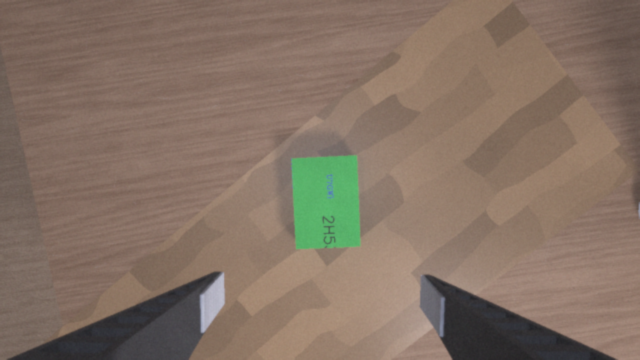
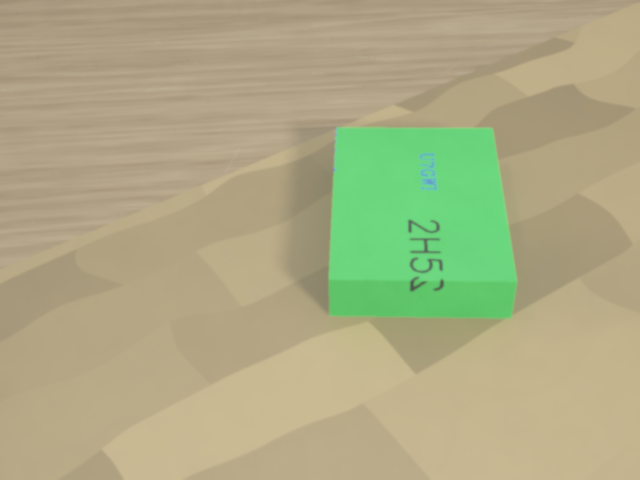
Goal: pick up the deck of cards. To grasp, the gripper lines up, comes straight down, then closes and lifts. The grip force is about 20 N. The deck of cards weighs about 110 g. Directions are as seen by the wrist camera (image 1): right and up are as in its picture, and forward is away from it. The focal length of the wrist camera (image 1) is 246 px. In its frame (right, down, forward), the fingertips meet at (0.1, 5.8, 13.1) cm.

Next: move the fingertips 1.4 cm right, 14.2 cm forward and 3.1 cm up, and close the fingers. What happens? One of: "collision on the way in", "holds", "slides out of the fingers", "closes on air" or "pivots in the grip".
holds
